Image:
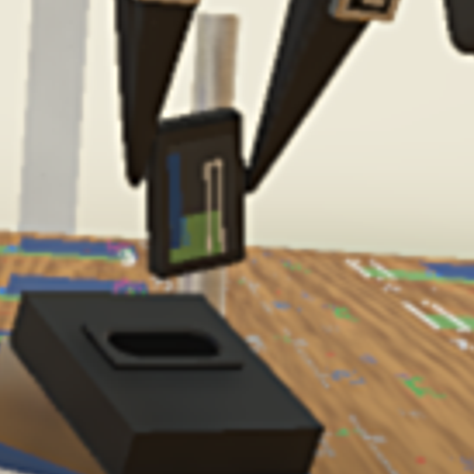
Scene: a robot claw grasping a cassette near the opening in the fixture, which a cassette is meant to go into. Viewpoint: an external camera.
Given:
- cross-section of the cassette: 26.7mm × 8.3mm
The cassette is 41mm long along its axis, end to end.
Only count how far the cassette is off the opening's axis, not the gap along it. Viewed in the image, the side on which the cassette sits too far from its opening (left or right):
Right
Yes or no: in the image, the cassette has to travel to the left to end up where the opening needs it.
Yes
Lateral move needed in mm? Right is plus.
-3 mm
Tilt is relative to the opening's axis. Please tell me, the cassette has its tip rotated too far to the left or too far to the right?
Too far to the right.
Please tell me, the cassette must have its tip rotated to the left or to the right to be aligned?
To the left.
